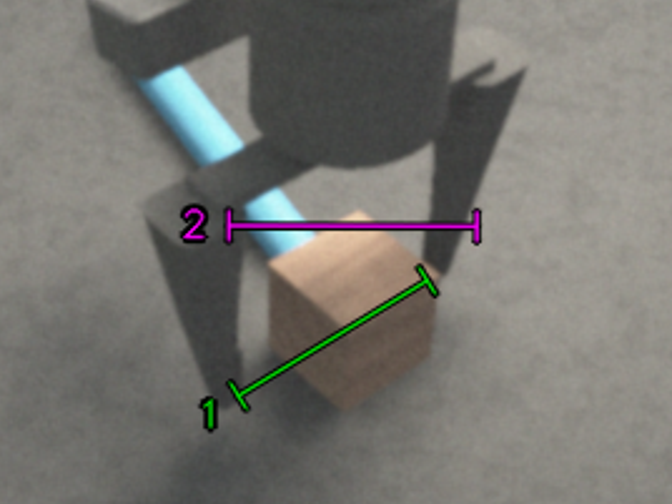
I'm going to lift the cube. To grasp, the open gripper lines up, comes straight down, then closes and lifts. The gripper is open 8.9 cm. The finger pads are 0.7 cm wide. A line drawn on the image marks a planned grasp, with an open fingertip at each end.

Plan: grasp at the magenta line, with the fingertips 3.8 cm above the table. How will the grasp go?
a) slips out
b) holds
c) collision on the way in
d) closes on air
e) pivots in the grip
a
